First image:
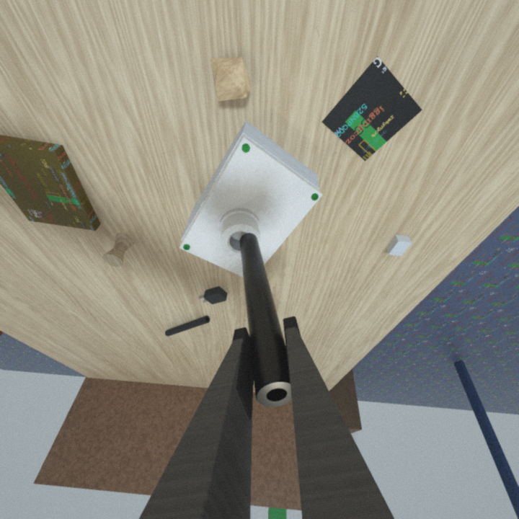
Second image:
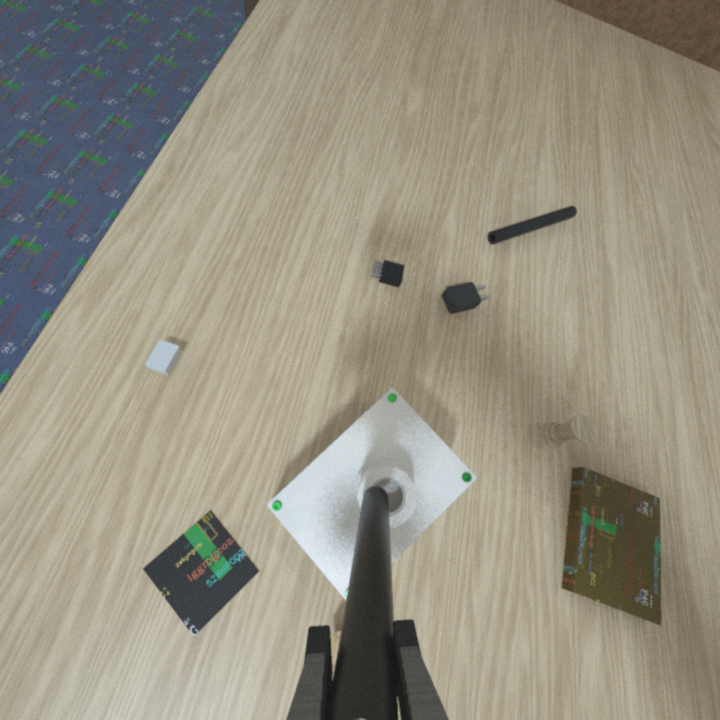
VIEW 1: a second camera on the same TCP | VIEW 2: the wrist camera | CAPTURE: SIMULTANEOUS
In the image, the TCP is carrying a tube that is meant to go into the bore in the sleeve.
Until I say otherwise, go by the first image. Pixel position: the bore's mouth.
(240, 242)

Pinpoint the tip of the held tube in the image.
(248, 241)

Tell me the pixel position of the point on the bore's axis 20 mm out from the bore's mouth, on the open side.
(241, 255)

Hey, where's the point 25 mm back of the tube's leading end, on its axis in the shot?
(251, 254)

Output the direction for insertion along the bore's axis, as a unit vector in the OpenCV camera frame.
[-0.09, -0.60, 0.80]

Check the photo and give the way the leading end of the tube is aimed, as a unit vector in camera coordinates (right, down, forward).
[-0.11, -0.48, 0.87]

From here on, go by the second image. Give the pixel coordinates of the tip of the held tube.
(375, 499)

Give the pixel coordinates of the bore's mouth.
(387, 496)

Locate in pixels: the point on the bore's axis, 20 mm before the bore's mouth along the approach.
(389, 505)

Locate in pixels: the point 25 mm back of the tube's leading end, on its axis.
(374, 516)

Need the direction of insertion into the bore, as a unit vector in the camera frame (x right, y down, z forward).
[0.01, 0.15, 0.99]

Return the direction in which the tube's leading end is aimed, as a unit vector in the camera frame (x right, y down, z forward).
[0.06, 0.02, 1.00]

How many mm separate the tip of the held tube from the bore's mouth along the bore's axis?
2.5 mm

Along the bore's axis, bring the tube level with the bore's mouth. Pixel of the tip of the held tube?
(375, 498)

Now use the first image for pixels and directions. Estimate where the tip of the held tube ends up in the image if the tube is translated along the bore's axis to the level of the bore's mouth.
(248, 239)

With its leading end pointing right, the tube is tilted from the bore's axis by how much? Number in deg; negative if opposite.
-2

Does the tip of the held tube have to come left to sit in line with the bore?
Yes

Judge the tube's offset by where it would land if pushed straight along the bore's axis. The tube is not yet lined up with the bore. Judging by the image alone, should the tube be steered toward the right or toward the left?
Toward the left

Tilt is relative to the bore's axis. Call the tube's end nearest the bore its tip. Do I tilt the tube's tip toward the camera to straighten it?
Yes.

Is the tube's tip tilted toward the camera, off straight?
No.

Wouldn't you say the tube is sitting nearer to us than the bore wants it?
Yes
